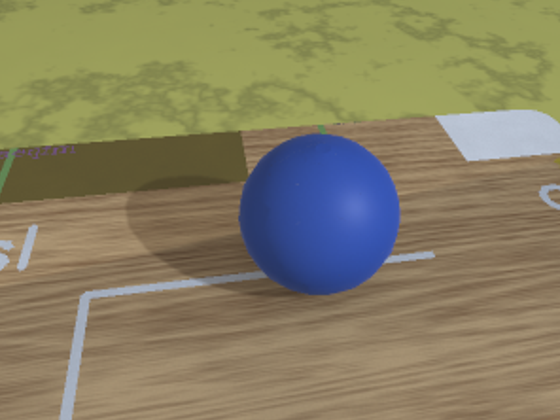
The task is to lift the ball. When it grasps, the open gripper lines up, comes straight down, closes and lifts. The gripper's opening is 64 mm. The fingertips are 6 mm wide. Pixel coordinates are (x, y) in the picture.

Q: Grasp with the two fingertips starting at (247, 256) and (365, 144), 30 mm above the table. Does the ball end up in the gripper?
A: Yes.
